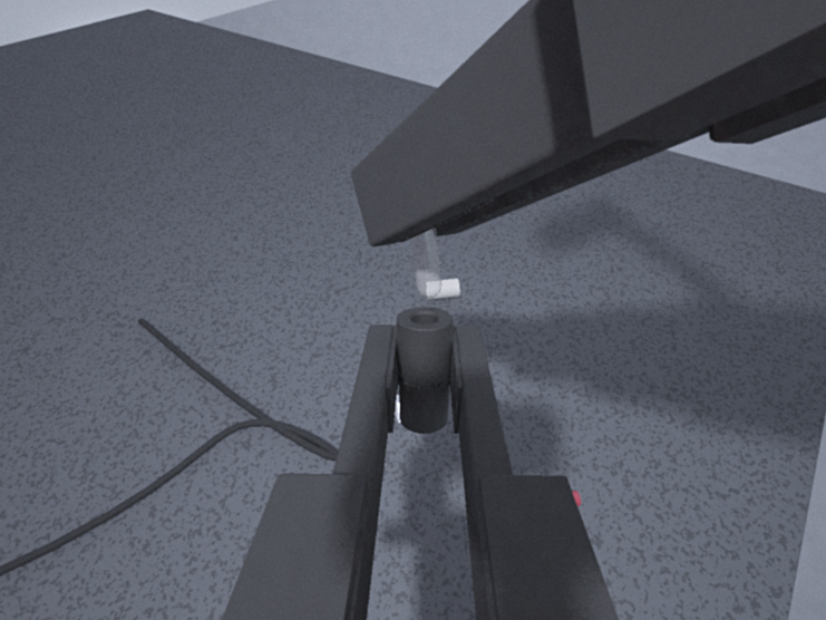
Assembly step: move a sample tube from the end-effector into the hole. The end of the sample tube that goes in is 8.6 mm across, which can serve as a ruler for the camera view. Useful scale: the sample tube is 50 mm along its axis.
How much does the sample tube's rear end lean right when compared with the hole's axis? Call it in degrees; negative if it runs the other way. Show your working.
Tip at (430, 296)
20 mm back along its center line: (423, 239)
If it were straight, that would be at (431, 237)
The difference has a component of 8.3 px left
At about 3.14 px/mm, that's 8.3 / 3.14 = 2.6 mm
Its rear end leans asin(2.6 / 20) = 7° that way, so its tip points right
Answer: -7

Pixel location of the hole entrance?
(424, 317)

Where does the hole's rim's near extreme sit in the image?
(424, 323)

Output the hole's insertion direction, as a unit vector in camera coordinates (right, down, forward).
[-0.02, 0.87, 0.50]

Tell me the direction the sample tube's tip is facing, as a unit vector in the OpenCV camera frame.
[0.12, 0.78, 0.61]

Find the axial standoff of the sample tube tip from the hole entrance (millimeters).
8.6 mm

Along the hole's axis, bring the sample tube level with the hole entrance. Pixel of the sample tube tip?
(430, 318)

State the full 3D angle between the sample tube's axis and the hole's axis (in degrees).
11°
